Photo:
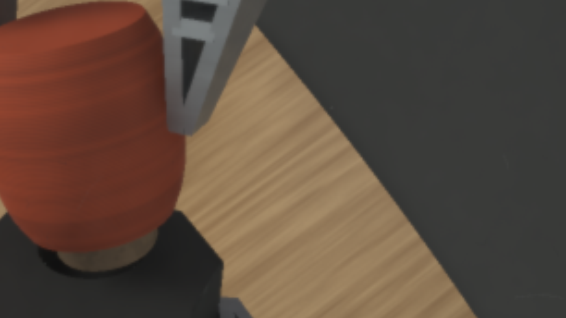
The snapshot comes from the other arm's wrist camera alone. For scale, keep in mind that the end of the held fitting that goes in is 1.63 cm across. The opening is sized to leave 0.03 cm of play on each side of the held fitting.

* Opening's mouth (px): (92, 246)
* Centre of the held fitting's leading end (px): (108, 243)
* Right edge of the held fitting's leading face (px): (155, 234)
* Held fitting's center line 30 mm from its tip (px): (68, 65)
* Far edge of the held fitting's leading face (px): (107, 219)
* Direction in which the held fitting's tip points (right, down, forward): [0.13, 0.78, 0.61]
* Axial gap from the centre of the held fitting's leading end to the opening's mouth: 2 mm
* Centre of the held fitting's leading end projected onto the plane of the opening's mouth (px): (108, 251)
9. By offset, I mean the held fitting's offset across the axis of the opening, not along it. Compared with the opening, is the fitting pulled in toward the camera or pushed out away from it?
Pulled in
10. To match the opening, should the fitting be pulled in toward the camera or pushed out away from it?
Pushed out
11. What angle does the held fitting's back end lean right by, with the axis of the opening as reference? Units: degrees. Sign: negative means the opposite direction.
-11
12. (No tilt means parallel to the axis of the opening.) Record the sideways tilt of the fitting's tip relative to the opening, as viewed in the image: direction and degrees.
Right, 11°
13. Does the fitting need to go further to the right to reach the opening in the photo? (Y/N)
N
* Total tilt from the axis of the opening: 11 degrees
